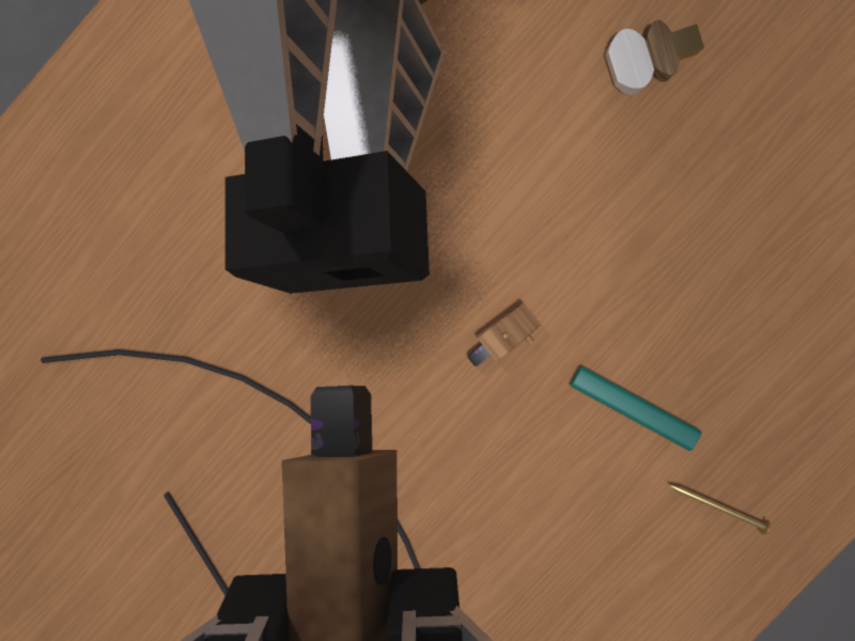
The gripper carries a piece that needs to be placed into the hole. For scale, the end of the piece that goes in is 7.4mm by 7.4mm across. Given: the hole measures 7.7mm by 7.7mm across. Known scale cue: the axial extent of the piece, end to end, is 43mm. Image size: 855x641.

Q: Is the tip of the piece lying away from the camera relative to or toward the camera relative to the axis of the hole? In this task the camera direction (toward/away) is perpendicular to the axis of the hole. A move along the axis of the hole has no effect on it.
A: Away
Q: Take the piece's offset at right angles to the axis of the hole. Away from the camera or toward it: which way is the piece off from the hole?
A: away
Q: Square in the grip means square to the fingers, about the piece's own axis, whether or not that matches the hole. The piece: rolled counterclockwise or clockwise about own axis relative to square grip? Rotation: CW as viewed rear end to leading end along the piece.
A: Counterclockwise
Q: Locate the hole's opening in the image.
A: (355, 274)
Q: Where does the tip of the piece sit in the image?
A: (341, 386)
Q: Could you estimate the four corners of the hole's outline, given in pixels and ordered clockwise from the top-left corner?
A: (322, 272), (368, 267), (386, 276), (342, 280)
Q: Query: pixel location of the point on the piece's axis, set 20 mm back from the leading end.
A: (343, 512)
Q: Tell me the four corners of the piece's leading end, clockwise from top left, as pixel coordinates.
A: (316, 386), (350, 385), (365, 385), (332, 387)
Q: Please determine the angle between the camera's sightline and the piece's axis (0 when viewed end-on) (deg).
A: 89
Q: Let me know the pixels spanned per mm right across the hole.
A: 6.4
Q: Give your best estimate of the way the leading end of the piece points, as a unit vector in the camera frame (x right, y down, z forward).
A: [-0.04, -0.99, 0.12]
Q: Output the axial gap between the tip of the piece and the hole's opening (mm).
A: 17.4
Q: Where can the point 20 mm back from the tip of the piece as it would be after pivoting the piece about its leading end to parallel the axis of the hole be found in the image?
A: (344, 512)
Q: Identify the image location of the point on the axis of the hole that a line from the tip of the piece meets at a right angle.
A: (358, 384)
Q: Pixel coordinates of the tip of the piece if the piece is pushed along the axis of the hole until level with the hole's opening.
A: (338, 281)
